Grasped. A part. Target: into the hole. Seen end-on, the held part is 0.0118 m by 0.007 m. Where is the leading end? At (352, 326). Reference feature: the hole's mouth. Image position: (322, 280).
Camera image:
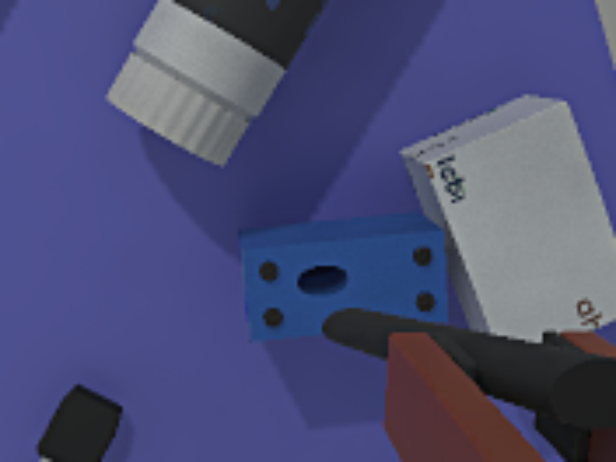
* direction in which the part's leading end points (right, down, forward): [-0.11, -0.04, 0.99]
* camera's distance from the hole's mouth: 22.9 cm
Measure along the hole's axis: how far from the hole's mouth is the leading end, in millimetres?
Hard to tell from nearly end-on: probably 25 to 49 mm. A look from the side would settle it.
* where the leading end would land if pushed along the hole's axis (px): (322, 272)
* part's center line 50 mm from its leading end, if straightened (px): (407, 425)
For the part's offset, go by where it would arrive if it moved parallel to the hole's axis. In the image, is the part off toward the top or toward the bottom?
Top
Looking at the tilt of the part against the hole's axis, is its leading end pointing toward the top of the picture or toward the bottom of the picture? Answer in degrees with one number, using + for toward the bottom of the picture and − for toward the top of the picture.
12
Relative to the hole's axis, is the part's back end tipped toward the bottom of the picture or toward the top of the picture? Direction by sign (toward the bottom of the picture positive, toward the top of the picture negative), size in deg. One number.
-12
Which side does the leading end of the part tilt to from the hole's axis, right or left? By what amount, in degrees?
left, 7 degrees
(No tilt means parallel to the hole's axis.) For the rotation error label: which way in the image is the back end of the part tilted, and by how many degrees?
Right, 7°
